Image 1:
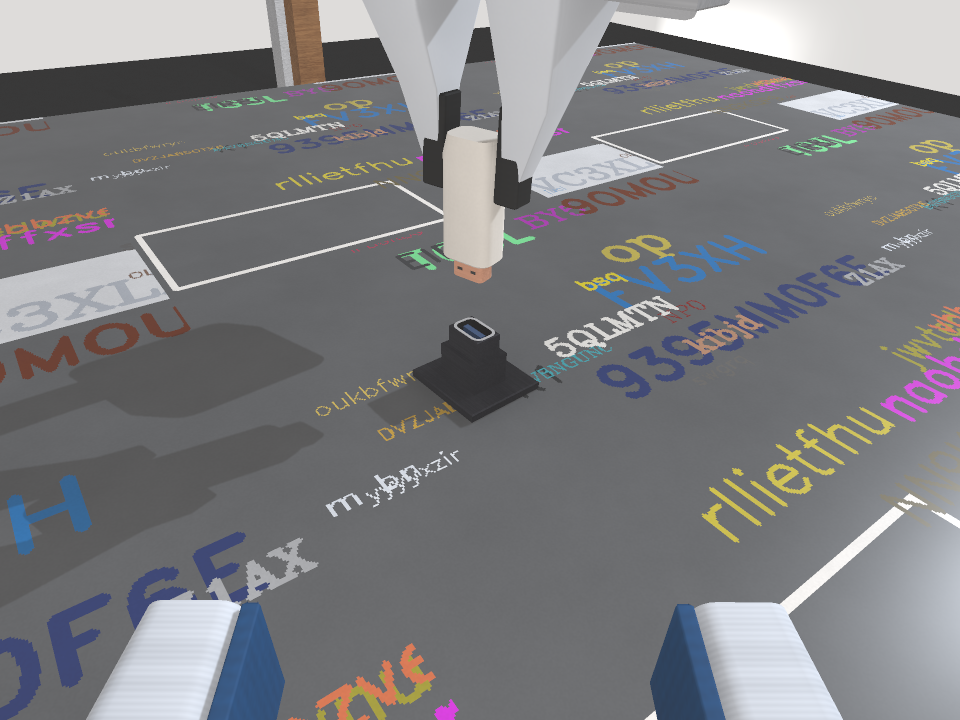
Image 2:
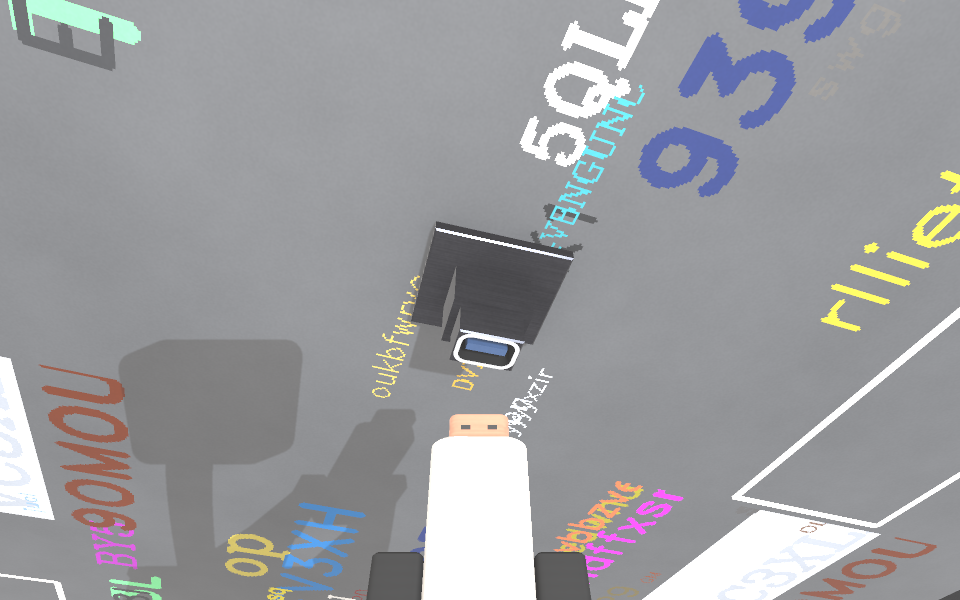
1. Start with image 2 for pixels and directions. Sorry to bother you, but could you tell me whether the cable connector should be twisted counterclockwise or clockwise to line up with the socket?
Clockwise

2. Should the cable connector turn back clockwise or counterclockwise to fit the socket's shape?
clockwise

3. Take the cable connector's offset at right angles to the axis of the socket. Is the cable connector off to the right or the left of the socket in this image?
The left

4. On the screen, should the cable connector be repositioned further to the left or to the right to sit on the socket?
It should be repositioned further to the right.

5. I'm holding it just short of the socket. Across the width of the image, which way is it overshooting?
To the left.
